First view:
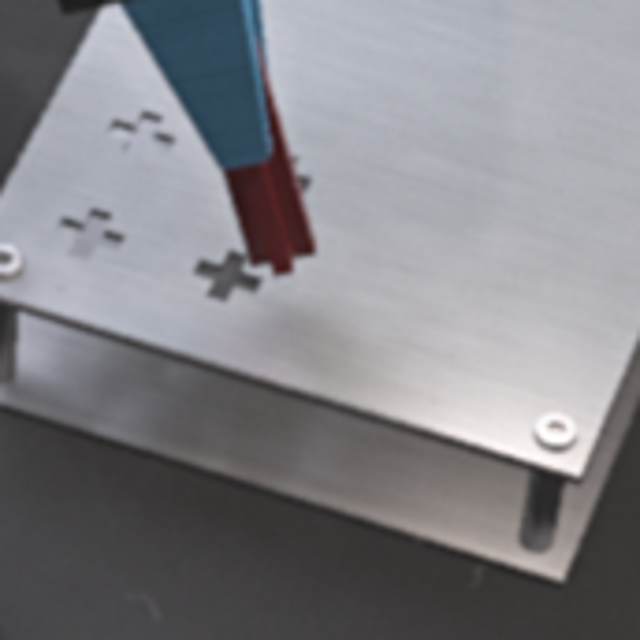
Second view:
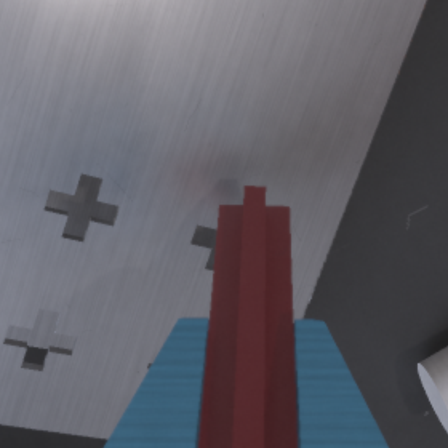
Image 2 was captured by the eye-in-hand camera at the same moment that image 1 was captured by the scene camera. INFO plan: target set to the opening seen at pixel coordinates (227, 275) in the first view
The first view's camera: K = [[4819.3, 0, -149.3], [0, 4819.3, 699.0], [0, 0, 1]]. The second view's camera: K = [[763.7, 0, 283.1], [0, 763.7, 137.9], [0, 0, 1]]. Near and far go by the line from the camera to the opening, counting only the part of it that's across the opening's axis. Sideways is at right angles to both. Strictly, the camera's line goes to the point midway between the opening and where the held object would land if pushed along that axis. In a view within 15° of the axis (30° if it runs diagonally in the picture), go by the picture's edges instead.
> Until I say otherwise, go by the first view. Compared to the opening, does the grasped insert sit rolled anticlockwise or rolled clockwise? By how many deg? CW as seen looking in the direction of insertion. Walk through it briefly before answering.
Across its tip, its midline runs from (251, 262) to (316, 249)
Matched to the opening, that would run from (253, 255) to (314, 256)
So it's rolled about 20° anticlockwise
So: anticlockwise, 20°
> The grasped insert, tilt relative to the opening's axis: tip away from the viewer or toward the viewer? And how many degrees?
toward, 12°
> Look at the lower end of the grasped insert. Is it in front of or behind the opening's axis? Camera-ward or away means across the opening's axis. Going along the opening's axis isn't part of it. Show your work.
The first view: tip at (284, 255), opening at (227, 275)
The second view: tip at (254, 213), opening at (225, 241)
Let g be the gap along the axis, d the offset away from the first view's camera, and s the offset to the right in the first view
s ≈ 7.4 mm
In the first view it looks 3.4 mm out along the axis: 0.67 g + 0.74 d - 0.01 s = 3.4
In the second view it looks 4.9 mm across the axis (right is positive): -0.92 d + 0.4 s = 4.9
Solving: g = 7.5 mm, d = -2.1 mm
So: in front
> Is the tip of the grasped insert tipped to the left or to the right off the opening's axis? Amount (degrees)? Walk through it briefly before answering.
Tip at (284, 255)
10 mm back along its center line: (266, 196)
If it were straight, that would be at (289, 205)
The difference has a component of 23.7 px to the left
At about 7.45 px/mm, that's 23.7 / 7.45 = 3.2 mm
Its tail end leans asin(3.2 / 10) = 19° that way, so its tip points to the right
So: right, 19°
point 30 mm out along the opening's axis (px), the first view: (241, 123)
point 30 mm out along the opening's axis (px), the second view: (273, 360)
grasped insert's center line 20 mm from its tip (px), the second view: (251, 333)
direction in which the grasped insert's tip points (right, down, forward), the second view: [-0.01, -0.57, 0.82]
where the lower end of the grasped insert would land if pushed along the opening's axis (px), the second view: (243, 193)
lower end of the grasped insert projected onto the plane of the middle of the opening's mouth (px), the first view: (280, 292)
